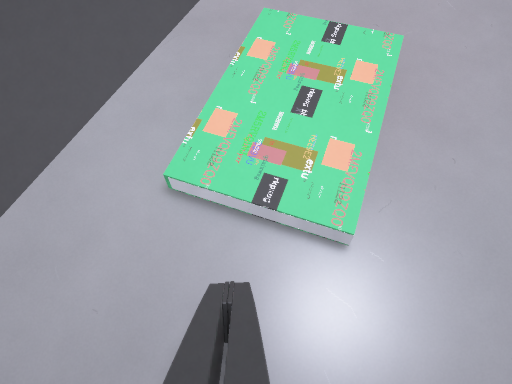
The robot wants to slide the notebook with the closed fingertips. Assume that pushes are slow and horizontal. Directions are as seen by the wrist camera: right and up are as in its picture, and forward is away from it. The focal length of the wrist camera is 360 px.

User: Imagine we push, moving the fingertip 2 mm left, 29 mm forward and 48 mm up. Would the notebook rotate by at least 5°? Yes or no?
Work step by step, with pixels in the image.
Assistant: The push goes from (230, 299) to (231, 172).
In the image, it goes mostly up.
The center of mass is at (298, 104).
The push's line passes left of the center of mass.
Pushing up, left of the center of mass, turns it clockwise.
Answer: Yes
